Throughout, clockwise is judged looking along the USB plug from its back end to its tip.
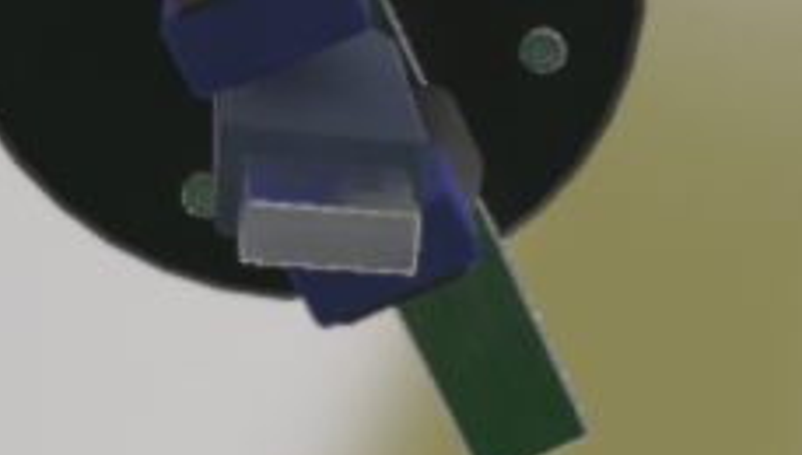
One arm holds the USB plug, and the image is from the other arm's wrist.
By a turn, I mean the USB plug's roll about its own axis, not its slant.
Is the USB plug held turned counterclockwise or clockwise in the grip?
counterclockwise
